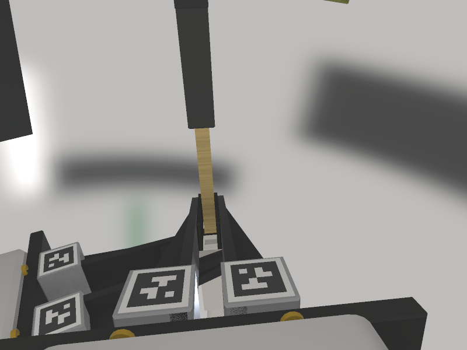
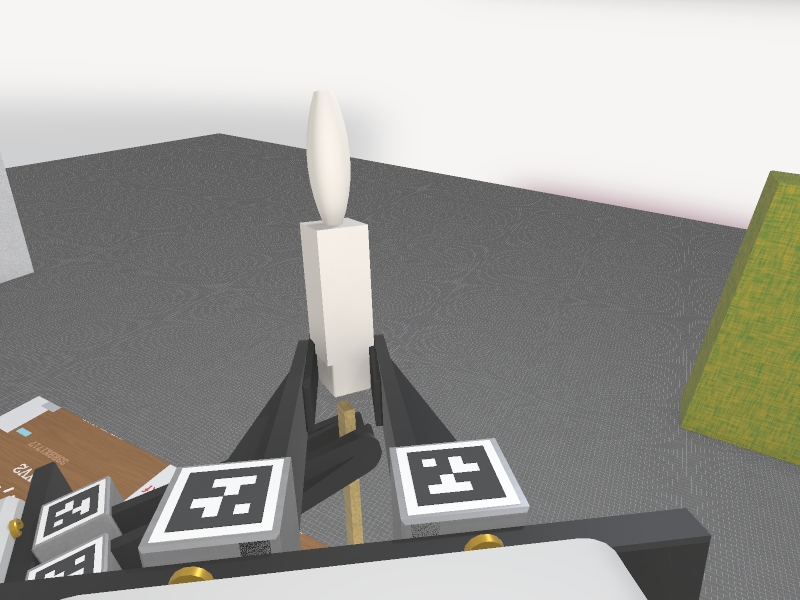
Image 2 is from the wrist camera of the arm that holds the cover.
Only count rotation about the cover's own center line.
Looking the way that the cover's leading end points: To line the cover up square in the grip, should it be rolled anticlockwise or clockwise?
Clockwise

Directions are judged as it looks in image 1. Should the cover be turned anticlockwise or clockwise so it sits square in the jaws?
Anticlockwise

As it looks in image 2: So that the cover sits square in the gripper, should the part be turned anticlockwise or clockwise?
Clockwise
